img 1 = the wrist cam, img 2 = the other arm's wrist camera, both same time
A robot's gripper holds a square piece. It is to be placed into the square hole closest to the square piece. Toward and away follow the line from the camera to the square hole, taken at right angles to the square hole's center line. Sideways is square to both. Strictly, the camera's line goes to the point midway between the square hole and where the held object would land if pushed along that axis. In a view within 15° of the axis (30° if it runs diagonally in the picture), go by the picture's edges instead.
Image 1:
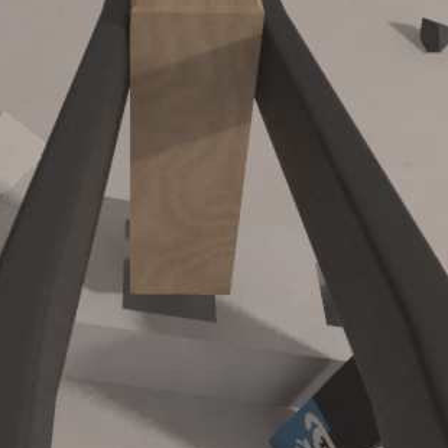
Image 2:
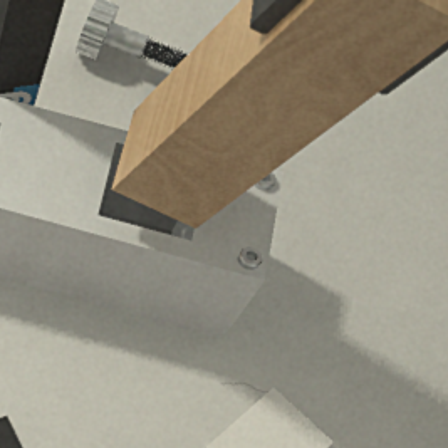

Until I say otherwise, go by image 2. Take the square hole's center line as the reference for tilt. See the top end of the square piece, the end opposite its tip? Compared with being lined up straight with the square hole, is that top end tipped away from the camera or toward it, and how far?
Toward the camera, 3 degrees.

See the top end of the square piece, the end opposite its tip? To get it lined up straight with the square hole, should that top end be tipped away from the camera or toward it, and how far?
Away from the camera, 3 degrees.

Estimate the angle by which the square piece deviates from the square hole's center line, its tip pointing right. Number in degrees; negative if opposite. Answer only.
-16

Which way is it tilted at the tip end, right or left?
left

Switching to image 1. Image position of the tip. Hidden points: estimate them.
(178, 252)

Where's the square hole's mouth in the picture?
(169, 268)

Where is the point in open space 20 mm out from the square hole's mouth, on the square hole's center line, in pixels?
(189, 232)

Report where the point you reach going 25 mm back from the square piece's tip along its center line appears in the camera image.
(181, 195)

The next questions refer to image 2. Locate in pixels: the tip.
(162, 171)

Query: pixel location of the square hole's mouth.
(153, 190)

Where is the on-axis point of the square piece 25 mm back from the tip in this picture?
(211, 127)

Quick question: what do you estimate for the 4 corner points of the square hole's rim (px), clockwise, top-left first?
(116, 142), (207, 166), (191, 240), (97, 215)

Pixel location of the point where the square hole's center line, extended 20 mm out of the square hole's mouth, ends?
(174, 146)

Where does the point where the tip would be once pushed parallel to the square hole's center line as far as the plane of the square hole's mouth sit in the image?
(153, 190)

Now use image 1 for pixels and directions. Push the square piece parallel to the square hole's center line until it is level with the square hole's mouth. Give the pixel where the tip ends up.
(169, 268)

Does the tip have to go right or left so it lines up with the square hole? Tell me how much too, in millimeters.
0 mm
